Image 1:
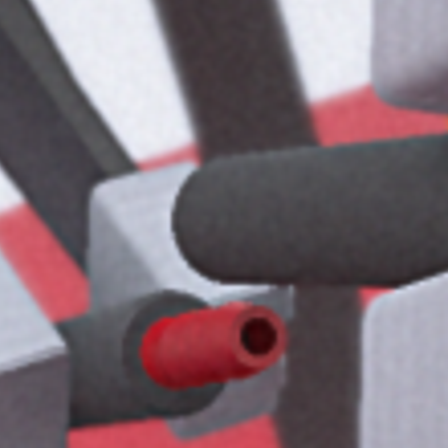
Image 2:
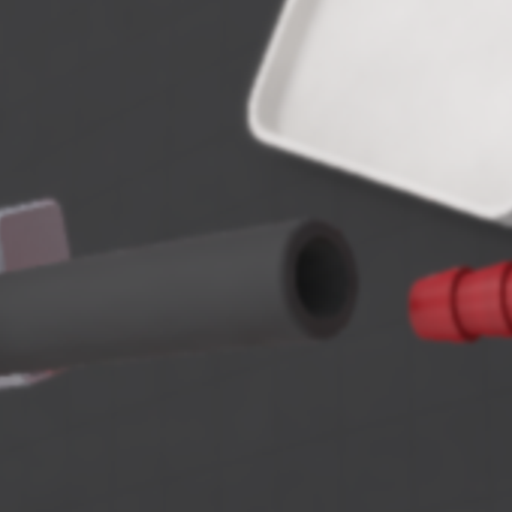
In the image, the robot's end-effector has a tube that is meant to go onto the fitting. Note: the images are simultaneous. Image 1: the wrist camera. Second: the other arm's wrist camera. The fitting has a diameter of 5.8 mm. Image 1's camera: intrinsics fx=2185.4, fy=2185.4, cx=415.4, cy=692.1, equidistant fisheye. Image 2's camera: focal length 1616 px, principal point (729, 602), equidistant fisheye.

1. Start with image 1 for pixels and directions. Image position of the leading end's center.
(230, 220)
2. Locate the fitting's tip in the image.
(258, 336)
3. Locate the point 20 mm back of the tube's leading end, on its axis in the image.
(354, 214)
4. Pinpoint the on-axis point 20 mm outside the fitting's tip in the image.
(384, 312)
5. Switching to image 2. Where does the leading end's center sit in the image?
(322, 278)
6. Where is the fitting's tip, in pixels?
(424, 309)
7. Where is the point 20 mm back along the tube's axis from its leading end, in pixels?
(134, 304)
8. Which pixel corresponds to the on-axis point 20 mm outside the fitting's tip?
(216, 335)
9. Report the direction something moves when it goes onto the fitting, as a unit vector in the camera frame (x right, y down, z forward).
[0.94, -0.02, -0.34]
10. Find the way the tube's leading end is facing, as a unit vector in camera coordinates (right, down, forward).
[0.90, 0.02, -0.43]
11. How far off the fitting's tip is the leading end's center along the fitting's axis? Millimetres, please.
4 mm
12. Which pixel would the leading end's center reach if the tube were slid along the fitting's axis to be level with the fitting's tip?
(364, 272)
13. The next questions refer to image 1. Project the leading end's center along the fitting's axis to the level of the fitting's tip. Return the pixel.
(210, 227)
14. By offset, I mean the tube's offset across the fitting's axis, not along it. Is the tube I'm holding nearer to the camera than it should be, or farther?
It's nearer than it should be.
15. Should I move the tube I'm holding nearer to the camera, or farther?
I should move it farther.
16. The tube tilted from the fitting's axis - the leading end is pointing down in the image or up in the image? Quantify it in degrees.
6 degrees up
